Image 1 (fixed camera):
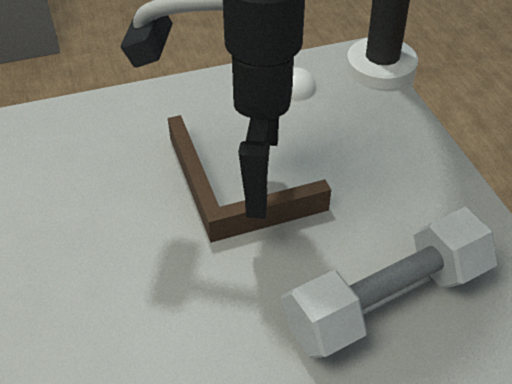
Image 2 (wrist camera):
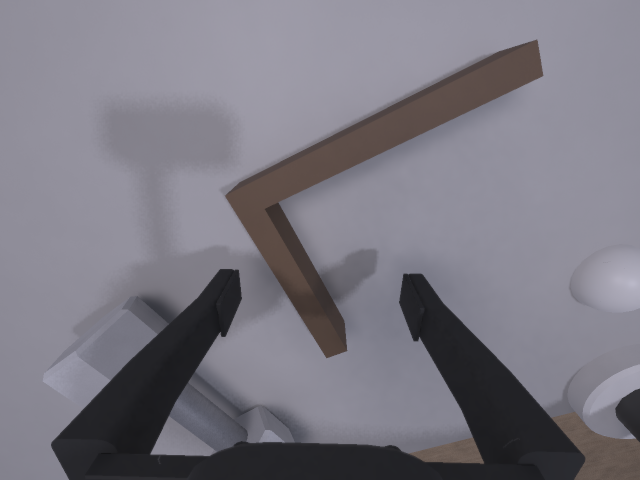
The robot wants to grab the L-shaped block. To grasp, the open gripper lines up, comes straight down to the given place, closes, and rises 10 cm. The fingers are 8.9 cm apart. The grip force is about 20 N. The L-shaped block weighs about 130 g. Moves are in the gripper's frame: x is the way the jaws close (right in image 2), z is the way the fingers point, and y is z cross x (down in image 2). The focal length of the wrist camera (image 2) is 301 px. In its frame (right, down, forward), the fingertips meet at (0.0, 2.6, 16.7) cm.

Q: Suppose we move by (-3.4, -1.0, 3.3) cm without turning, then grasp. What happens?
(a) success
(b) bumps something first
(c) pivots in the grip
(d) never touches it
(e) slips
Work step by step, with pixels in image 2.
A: Open fingertips: (199, 241) and (337, 244)
Their height above the table: 1.4 cm
Way in: clear.
The fingers overlap it by 1.7 cm from their tips.
Width at the pads: 2.5 cm
Once gripped, the pads press on it head-on.
Weight: about 130 g
Center of mass: (336, 202), 4.5 cm horizontally from the middle of where it's gripped
The pads can hold that.
Answer: a
